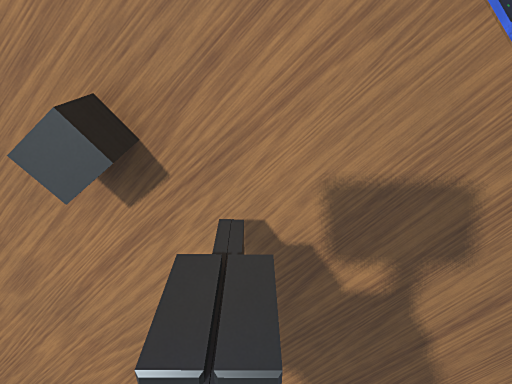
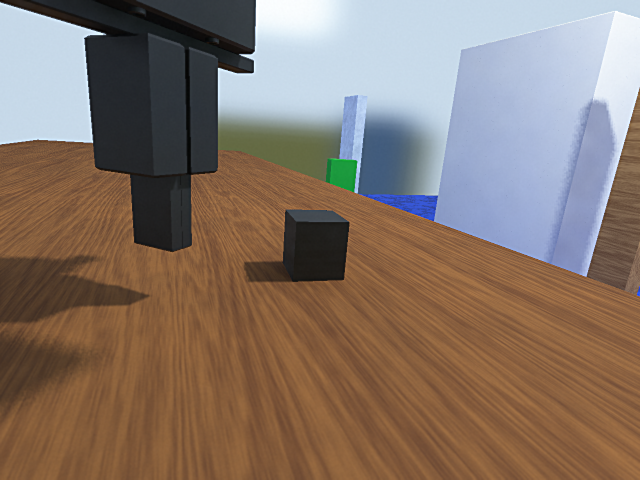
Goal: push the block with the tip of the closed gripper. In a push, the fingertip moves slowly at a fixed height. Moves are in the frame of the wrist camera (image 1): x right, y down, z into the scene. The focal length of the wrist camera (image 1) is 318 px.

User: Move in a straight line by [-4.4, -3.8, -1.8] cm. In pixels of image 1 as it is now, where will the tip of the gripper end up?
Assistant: [115, 146]

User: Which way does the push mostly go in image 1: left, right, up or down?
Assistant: left

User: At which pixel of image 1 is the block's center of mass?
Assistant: [80, 146]

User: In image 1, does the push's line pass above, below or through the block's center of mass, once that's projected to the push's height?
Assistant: Above it

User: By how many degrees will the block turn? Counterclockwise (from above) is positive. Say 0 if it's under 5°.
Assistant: 19
